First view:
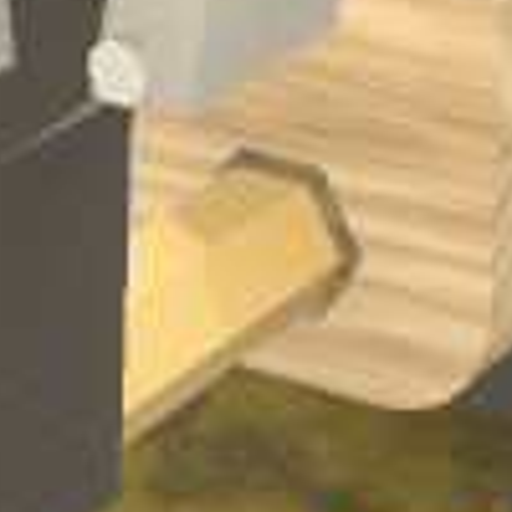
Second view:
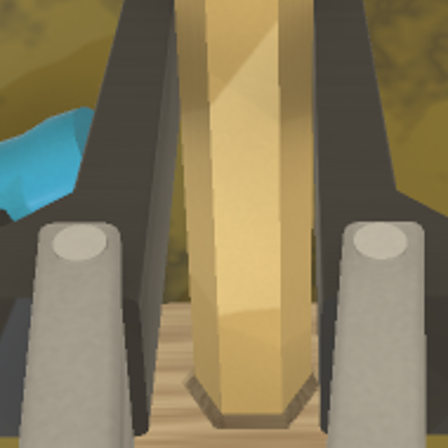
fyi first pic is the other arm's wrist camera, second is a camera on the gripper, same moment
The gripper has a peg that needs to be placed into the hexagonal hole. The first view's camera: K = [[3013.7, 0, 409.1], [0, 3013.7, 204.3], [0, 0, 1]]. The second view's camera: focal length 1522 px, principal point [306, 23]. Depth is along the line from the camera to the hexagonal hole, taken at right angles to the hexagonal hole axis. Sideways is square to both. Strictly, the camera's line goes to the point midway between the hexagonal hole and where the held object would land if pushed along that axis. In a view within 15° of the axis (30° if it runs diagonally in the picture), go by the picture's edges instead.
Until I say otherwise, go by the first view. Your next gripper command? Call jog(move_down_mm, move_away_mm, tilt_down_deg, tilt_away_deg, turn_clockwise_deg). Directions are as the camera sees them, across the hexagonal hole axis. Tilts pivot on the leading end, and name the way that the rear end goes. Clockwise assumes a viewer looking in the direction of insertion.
jog(0.0, 0.0, 0, 0, 0)

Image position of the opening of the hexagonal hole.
[277, 235]

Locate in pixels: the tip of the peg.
[276, 236]

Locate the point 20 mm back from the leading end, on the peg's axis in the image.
[155, 318]

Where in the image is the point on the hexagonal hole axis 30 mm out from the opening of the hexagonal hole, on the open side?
[90, 363]

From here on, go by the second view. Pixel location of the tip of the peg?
[252, 380]

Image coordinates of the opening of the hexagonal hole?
[252, 381]

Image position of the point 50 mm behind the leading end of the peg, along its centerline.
[245, 72]

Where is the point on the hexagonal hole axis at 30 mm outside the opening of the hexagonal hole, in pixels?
[248, 207]

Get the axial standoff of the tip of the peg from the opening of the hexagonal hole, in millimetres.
0 mm

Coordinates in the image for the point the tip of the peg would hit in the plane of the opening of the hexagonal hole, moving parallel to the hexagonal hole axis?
[252, 381]

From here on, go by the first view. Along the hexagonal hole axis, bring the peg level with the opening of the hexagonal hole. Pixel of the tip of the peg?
[277, 235]
